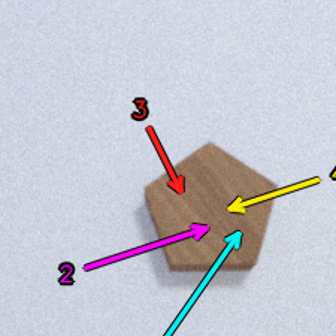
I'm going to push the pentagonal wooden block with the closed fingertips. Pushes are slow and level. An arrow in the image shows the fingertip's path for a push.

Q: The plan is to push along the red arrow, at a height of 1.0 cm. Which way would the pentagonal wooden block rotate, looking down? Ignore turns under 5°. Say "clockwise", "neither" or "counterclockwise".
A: counterclockwise
